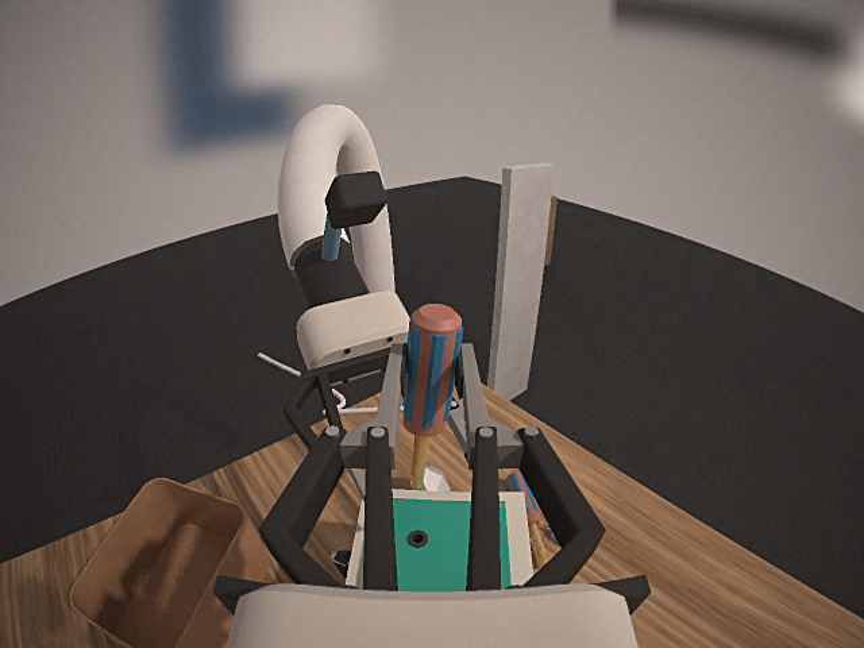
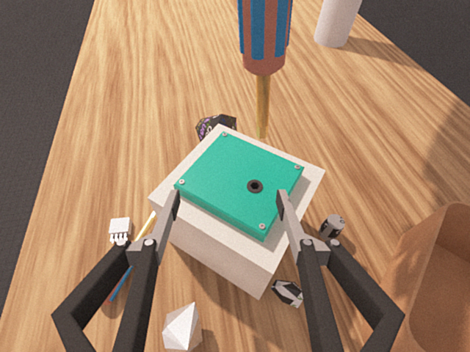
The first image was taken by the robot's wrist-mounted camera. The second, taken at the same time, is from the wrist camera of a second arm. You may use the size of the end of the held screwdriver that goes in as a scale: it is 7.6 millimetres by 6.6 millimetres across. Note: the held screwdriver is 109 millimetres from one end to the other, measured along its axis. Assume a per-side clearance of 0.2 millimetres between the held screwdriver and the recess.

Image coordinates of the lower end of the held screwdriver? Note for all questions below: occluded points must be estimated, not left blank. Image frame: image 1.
(416, 484)
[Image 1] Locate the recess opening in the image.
(417, 538)
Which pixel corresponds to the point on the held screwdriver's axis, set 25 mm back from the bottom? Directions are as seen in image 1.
(420, 454)
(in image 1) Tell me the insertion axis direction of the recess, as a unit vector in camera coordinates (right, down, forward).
[0.00, 0.86, 0.51]
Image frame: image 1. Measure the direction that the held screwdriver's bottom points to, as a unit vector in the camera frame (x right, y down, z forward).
[-0.10, 0.87, 0.49]
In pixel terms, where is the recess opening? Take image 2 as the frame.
(254, 185)
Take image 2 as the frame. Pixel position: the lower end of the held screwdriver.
(262, 135)
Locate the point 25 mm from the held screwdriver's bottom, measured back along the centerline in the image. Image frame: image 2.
(262, 102)
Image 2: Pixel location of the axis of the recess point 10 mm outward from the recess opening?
(256, 178)
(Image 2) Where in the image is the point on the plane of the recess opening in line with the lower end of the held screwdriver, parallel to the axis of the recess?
(253, 185)
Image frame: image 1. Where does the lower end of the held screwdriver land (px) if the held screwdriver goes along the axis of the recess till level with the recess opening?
(418, 537)
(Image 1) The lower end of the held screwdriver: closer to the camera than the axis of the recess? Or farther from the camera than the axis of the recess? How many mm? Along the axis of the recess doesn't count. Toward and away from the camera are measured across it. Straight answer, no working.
0.4 mm farther
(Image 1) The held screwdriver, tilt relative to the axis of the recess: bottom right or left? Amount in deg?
5.9° left
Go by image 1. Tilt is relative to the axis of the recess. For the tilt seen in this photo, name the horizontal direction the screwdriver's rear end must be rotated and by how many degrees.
Left, 5.9°
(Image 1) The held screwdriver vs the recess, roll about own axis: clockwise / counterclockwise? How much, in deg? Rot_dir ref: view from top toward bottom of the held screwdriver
Can't tell exactly from this view: probably between 2.0° clockwise and 29.0° counterclockwise. I'd look again from closer, or from another side.
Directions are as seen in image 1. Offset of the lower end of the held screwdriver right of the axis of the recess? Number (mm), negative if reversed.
0.6
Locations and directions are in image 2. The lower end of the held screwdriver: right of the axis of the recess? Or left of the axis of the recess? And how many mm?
0.7 mm left
